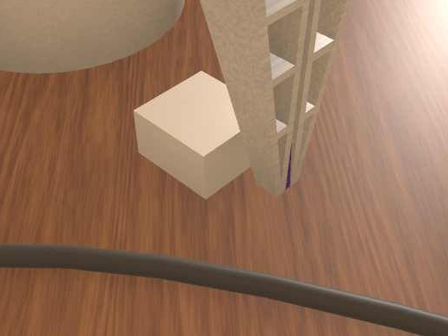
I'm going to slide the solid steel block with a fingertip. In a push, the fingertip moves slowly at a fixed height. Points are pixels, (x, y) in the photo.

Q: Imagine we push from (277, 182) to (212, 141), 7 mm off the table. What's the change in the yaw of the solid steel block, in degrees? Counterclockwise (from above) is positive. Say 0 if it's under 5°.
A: 0
